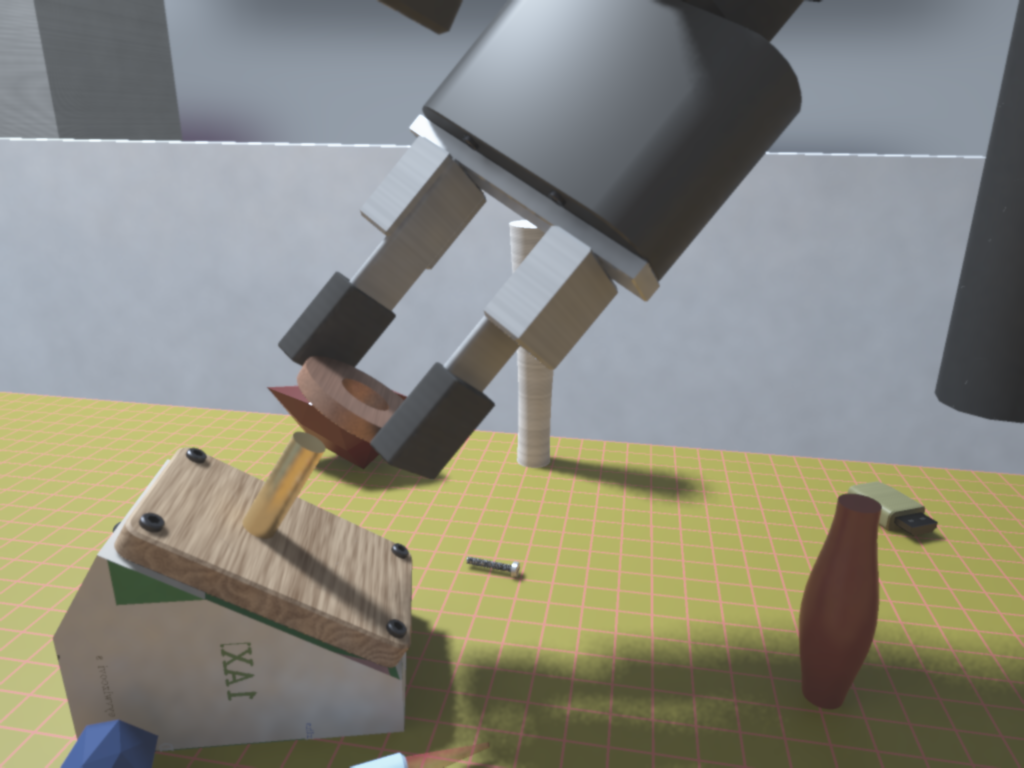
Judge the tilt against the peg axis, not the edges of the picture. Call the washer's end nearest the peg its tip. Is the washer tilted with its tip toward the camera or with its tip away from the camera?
It's tilted 2° with its tip toward the camera.

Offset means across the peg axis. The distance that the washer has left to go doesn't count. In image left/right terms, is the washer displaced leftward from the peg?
No

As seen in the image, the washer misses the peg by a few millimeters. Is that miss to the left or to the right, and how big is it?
To the right, 6 mm

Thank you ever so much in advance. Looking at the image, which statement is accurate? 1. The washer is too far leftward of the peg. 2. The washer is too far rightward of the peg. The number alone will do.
2

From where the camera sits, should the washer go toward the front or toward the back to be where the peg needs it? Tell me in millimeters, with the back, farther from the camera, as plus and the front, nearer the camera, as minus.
-8 mm

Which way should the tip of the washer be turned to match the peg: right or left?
Right

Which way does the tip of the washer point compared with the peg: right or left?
Left

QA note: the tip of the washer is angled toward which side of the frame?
Left
